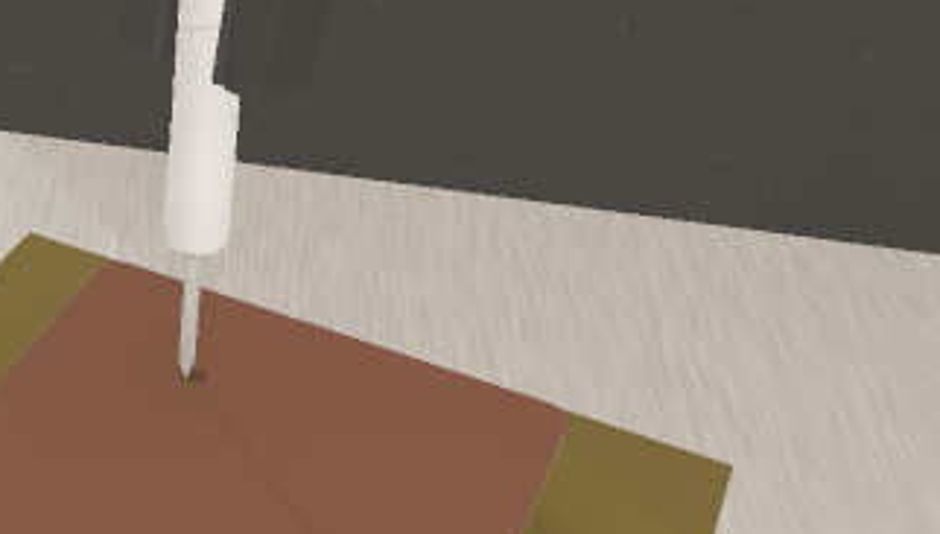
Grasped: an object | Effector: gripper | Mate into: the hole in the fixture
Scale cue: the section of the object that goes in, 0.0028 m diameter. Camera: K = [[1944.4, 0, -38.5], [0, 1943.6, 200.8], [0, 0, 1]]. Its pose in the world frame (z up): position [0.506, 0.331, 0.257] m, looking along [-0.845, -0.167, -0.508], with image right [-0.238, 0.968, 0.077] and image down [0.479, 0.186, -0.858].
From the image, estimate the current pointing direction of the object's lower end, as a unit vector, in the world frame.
[-0.05, 0.07, -1.00]
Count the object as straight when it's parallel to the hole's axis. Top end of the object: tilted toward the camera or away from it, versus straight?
Toward
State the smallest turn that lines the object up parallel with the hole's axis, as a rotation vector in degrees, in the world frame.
[-4, -3, 0]
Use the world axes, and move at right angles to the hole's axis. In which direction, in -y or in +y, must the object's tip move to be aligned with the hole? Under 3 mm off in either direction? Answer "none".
none
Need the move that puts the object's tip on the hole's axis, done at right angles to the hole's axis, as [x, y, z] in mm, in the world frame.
[-1.1, 1.3, 0.0]
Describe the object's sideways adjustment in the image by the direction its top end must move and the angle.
Right, 4°
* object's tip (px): x=185, y=377
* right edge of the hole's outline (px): x=207, y=379
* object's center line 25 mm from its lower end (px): x=194, y=259
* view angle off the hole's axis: 55 degrees
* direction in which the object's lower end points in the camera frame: [0.00, 0.85, 0.53]
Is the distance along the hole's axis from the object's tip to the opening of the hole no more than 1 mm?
yes
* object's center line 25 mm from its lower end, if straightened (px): x=205, y=258
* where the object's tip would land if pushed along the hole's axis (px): x=185, y=378
